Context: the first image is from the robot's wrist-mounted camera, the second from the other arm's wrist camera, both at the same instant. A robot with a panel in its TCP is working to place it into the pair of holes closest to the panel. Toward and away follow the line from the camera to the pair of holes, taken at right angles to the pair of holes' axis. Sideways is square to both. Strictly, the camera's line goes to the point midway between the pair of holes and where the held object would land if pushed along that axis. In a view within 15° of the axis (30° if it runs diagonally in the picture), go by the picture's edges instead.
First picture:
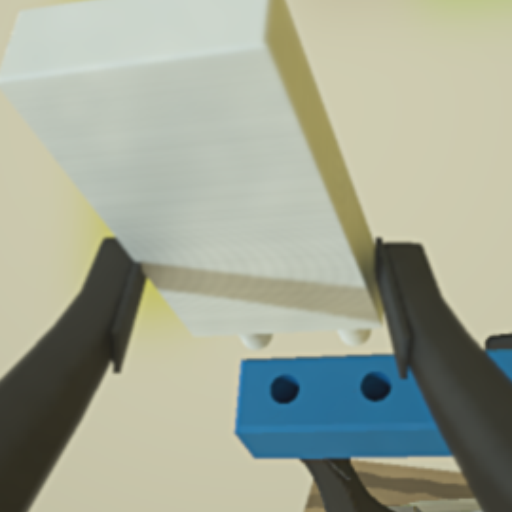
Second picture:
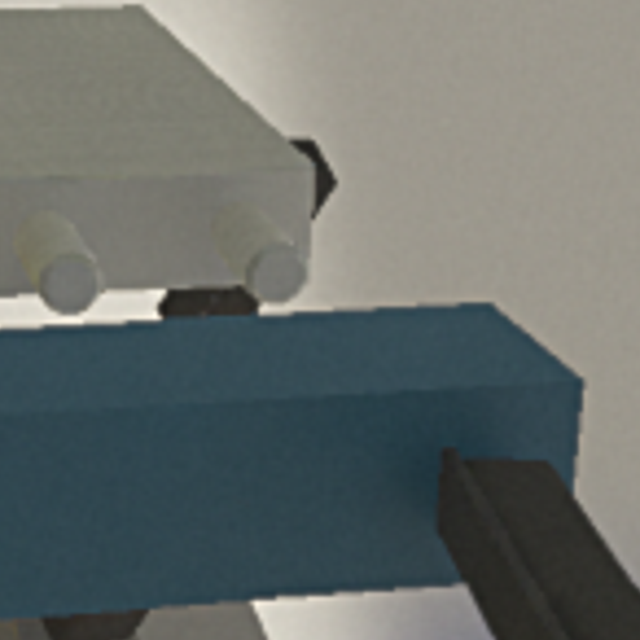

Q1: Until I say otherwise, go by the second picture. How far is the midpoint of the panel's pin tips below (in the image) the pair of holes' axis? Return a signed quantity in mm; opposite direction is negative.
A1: -2.0
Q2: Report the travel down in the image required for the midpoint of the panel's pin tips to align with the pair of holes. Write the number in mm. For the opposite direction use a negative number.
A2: 2.0
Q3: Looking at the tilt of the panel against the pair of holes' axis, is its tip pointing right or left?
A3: left
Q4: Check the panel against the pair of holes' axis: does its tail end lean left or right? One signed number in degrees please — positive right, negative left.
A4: 2
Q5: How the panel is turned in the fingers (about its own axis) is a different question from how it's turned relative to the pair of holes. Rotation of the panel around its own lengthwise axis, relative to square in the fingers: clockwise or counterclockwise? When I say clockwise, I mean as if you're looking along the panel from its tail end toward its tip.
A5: clockwise
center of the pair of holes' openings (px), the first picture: [329, 387]
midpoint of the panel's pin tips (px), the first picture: [306, 334]
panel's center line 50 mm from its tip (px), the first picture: [216, 174]
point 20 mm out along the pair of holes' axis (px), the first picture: [307, 343]
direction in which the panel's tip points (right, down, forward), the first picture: [0.27, 0.62, 0.74]
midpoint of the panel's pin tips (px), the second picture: [176, 281]
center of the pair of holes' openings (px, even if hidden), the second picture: [242, 395]
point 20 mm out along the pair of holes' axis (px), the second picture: [168, 301]
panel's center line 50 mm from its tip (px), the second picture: [58, 119]
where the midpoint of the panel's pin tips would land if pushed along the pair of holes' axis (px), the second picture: [249, 370]
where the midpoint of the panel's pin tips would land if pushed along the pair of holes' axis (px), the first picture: [327, 377]
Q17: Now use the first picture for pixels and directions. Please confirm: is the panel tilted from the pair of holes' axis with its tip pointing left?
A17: no
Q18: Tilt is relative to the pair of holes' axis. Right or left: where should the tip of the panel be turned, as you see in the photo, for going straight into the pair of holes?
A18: left
